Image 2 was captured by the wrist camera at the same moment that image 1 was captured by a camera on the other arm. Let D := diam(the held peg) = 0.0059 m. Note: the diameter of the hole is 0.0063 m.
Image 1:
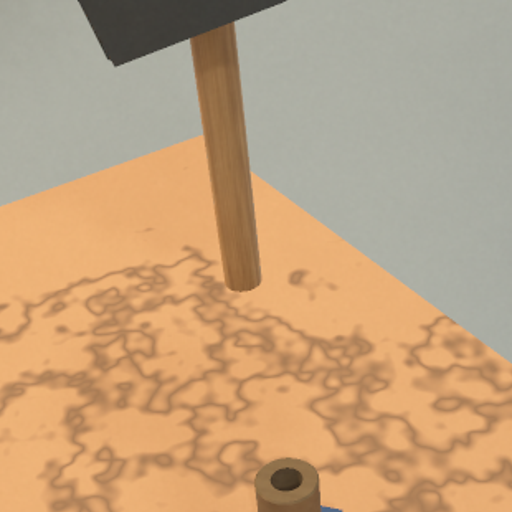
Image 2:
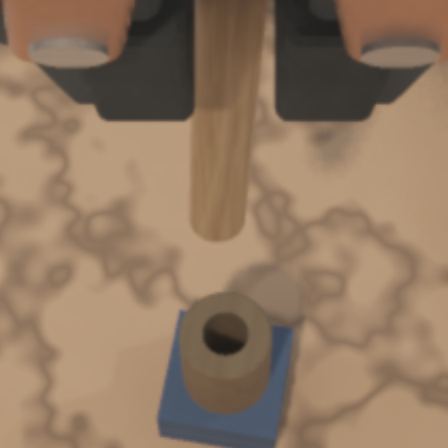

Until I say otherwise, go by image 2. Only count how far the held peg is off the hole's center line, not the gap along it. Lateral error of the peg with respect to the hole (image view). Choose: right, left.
Left
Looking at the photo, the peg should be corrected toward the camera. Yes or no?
No
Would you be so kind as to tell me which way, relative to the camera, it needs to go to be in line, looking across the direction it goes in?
Away from the camera
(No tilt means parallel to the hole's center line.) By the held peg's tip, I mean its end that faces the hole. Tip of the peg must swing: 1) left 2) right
2
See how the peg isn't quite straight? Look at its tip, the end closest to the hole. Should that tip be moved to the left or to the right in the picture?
Right
